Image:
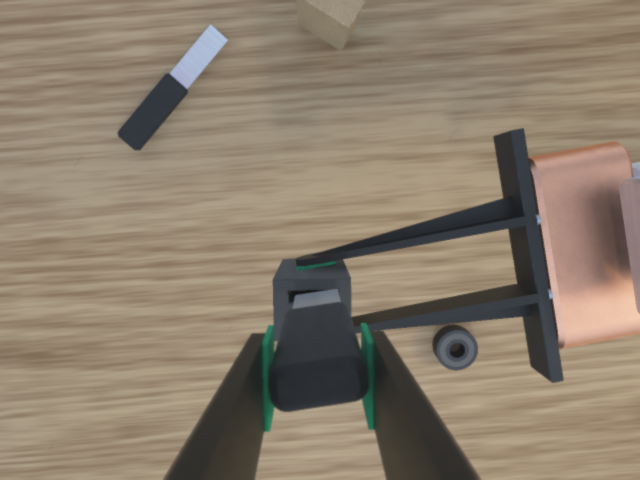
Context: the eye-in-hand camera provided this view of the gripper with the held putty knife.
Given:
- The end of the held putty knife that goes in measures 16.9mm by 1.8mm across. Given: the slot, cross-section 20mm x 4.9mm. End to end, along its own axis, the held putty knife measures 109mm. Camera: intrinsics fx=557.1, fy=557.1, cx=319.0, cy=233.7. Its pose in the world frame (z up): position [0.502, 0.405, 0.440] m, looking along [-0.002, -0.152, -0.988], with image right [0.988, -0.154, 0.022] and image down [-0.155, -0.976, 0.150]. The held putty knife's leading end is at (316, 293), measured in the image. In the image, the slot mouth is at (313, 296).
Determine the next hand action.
Turn the held putty knife 8° clockwise, as seen from its rear end. Shift the held putty knife 1.5 mm to the left and 1.6 mm toward the bottom of the picture. Then push it straight in.
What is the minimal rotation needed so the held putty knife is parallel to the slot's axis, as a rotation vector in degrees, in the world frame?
[0, 0, 0]
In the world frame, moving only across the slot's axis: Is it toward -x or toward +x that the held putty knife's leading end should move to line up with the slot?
-x
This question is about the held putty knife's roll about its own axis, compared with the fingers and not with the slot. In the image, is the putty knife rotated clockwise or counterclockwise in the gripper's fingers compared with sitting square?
counterclockwise
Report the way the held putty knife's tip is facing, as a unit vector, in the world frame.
[0.00, -0.08, -1.00]
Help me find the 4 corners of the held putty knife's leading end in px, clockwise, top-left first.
(295, 295), (337, 288), (337, 291), (296, 297)
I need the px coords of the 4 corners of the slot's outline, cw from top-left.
(288, 290), (337, 289), (338, 301), (288, 302)
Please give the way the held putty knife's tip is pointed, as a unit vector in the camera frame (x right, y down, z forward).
[-0.01, -0.07, 1.00]
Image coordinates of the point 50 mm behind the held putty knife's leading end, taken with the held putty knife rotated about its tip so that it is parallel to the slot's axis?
(317, 321)
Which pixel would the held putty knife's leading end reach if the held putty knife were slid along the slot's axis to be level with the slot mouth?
(316, 292)
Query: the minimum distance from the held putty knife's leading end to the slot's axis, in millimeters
2.1 mm
